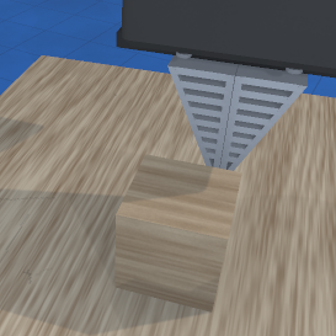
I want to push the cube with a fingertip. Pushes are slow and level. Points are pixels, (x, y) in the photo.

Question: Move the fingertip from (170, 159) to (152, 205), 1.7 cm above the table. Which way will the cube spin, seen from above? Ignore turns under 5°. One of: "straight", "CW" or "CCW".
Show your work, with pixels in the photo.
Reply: In the photo, it goes mostly down.
The center of mass is at (177, 230).
The push's line passes left of the center of mass.
Pushing down, left of the center of mass, turns it counterclockwise.
Answer: CCW
